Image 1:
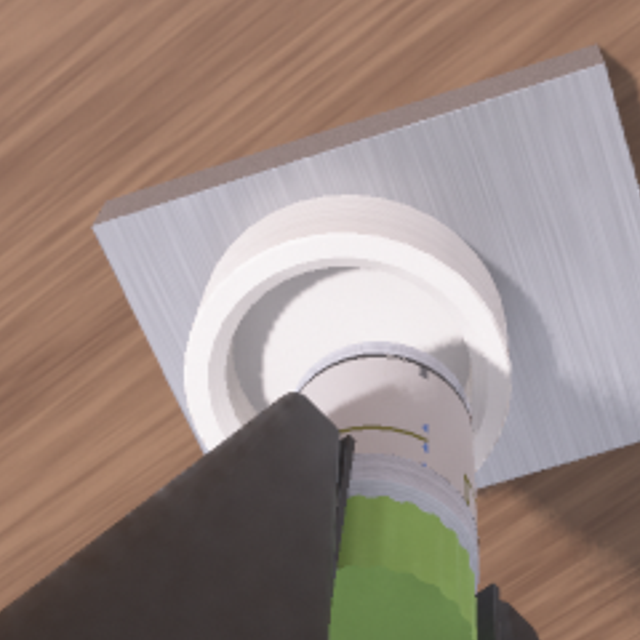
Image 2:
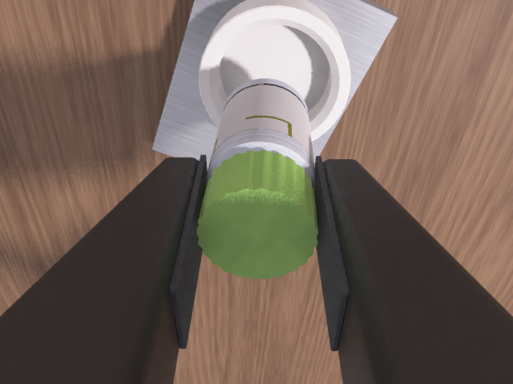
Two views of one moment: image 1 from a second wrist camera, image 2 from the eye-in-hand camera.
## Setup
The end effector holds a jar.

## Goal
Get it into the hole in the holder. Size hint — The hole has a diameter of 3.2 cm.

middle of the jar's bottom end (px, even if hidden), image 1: [380, 416]
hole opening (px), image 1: [349, 387]
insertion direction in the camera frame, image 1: [-0.06, -0.50, 0.87]
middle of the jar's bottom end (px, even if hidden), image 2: [265, 116]
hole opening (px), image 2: [273, 86]
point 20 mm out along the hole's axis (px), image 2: [272, 118]
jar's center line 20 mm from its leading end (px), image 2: [262, 155]
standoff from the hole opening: 10.0 mm
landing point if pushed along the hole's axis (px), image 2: [266, 100]
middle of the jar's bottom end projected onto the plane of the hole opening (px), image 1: [383, 379]

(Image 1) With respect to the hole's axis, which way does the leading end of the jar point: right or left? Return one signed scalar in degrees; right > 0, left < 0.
0

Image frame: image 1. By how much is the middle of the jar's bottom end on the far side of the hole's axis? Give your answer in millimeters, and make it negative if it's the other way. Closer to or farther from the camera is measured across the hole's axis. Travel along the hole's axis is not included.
-1.7
